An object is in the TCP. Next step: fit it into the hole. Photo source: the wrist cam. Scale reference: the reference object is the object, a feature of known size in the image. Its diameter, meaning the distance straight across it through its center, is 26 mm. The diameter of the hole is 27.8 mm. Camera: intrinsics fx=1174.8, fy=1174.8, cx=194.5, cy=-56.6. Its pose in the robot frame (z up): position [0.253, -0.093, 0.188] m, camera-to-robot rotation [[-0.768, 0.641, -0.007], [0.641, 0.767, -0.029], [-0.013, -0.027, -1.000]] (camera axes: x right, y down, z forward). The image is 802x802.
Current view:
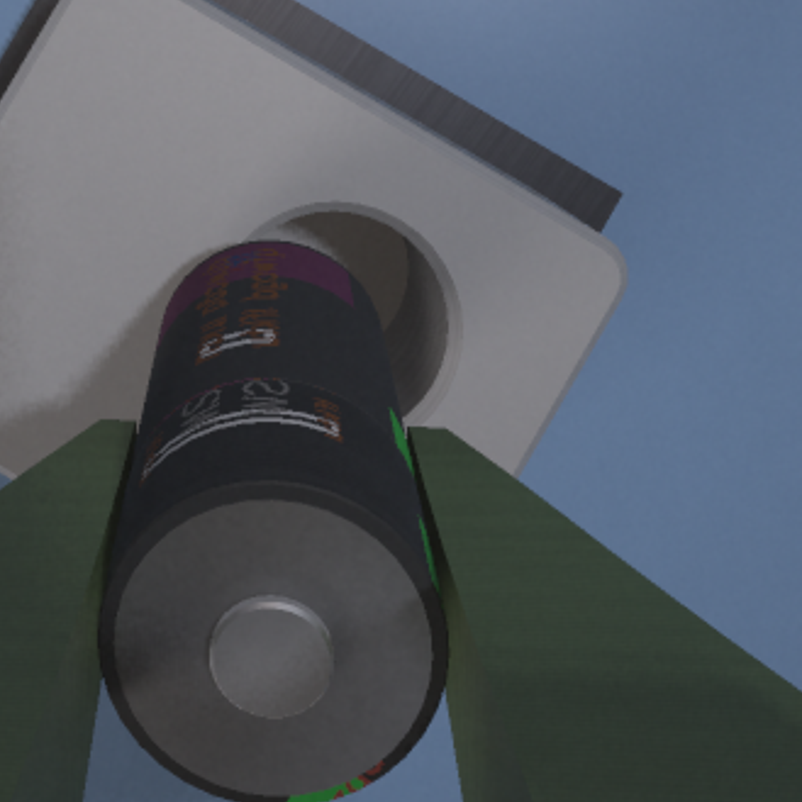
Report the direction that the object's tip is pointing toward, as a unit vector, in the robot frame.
[-0.12, -0.07, -0.99]
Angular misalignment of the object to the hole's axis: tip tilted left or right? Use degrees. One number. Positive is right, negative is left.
+5
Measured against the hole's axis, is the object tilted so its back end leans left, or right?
left
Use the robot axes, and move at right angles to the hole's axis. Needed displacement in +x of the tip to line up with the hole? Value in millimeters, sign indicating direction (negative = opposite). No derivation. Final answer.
-6.4
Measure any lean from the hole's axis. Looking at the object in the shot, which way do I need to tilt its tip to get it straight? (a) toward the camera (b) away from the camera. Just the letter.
b
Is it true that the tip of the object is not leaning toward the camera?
No
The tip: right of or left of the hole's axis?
left
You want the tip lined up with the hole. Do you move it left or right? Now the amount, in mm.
7.9 mm right
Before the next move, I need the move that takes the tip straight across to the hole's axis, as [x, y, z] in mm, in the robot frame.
[-6.4, 4.9, 0.0]
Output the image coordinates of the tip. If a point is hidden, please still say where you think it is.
(271, 347)
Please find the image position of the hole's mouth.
(335, 329)
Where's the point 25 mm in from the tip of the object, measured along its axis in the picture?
(271, 464)
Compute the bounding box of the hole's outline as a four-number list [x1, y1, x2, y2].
[221, 214, 449, 444]
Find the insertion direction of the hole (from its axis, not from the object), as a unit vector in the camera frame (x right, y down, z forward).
[0.01, 0.03, 1.00]
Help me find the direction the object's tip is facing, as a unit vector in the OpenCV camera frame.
[0.06, -0.11, 0.99]
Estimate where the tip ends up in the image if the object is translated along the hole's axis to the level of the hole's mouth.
(268, 332)
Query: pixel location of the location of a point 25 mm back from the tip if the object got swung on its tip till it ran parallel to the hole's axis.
(284, 430)
